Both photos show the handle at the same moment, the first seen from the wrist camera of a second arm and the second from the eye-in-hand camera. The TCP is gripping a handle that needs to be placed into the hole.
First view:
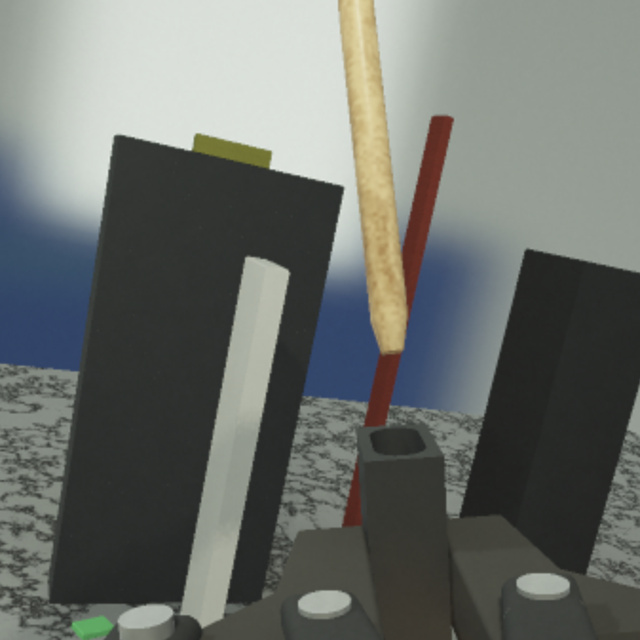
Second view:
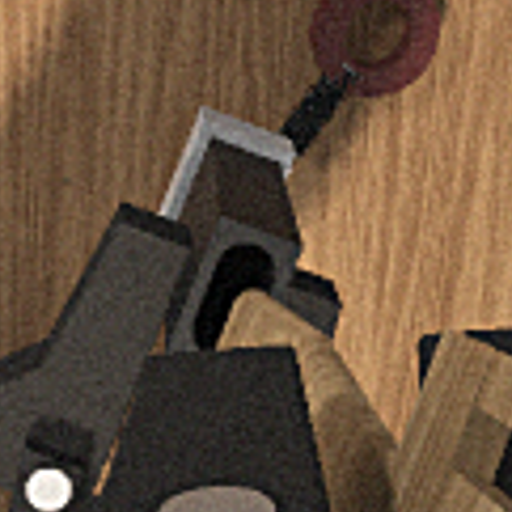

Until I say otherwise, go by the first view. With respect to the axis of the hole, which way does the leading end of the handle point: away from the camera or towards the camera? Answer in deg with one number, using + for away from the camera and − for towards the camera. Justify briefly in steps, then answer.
If it were straight, the handle would be seen about 81° from end-on
It's seen about 94° from end-on
Its rear end leans 94 - 81 = 13° away from the camera, so its leading end points towards the camera
Answer: -13

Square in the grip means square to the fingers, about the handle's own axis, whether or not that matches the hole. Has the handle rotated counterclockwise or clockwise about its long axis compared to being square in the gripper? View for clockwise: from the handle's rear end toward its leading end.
Clockwise

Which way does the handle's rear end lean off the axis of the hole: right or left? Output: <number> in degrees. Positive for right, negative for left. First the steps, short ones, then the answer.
Leading end at (392, 352)
30 mm back along its center line: (365, 97)
If it were straight, that would be at (378, 78)
The difference has a component of 14.9 px left
At about 8.86 px/mm, that's 14.9 / 8.86 = 1.7 mm
Its rear end leans asin(1.7 / 30) = 3° that way, so its leading end points right
Answer: -3
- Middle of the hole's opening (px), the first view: (396, 440)
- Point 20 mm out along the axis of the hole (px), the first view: (388, 269)
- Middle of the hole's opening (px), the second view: (234, 301)
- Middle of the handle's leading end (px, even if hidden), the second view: (237, 339)
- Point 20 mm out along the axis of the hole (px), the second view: (243, 372)
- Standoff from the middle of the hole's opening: 10.6 mm
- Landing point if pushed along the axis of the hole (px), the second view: (232, 304)
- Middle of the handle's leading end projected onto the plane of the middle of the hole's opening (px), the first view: (397, 441)

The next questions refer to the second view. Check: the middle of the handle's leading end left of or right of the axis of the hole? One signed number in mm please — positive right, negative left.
-0.2

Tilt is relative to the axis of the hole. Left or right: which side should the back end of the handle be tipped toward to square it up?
Left

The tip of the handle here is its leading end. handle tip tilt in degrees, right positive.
-5
